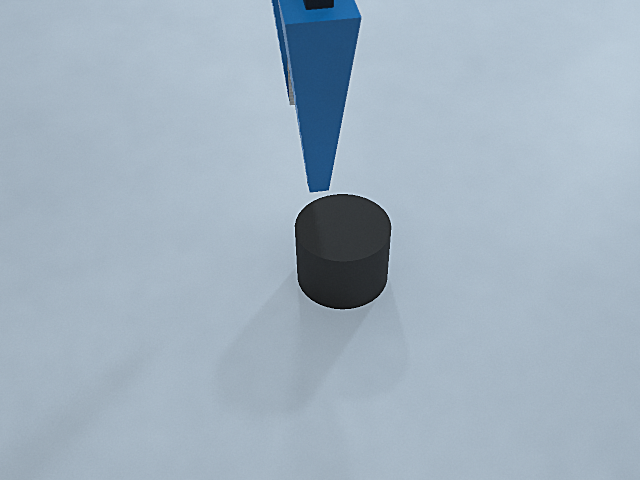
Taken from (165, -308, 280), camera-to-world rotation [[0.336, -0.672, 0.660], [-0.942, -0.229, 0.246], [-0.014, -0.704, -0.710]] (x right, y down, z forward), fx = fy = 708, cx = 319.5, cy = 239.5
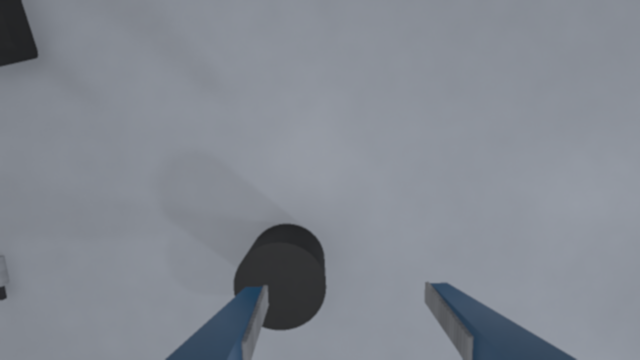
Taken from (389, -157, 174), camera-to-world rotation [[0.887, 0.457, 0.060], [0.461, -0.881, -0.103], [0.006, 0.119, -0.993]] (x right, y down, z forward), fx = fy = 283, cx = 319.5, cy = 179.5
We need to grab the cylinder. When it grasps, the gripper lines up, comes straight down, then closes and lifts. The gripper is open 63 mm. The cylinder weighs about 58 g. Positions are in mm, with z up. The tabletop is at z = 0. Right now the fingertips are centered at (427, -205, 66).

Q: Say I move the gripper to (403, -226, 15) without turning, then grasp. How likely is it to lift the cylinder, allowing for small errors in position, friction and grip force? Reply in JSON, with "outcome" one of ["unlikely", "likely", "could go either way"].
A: {"outcome": "likely"}

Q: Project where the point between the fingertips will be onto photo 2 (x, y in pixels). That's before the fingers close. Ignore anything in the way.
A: (284, 260)

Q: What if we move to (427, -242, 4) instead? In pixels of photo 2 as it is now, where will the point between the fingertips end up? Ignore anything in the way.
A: (308, 292)

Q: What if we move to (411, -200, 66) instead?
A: (316, 266)

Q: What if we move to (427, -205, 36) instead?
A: (340, 263)

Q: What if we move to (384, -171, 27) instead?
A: (297, 164)

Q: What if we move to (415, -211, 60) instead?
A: (312, 286)

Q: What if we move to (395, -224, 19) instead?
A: (273, 255)

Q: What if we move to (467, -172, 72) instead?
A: (483, 275)
